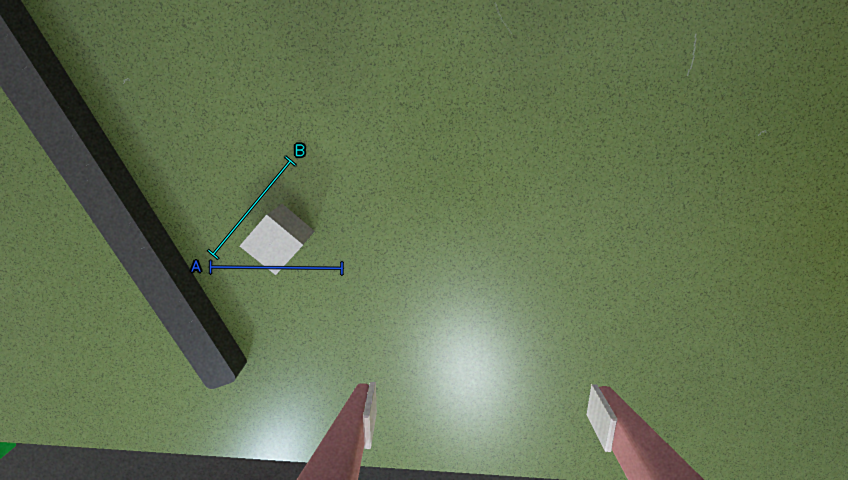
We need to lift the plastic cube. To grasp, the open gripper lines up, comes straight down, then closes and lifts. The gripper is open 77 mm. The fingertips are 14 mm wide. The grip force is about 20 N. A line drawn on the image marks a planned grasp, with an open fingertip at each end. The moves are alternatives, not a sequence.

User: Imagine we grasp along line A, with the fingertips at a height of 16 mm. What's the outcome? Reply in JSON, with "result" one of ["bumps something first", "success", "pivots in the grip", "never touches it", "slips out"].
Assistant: {"result": "slips out"}

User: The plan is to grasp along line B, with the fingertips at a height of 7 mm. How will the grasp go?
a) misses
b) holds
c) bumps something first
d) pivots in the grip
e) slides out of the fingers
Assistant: a

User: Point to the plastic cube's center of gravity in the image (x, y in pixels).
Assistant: (279, 238)
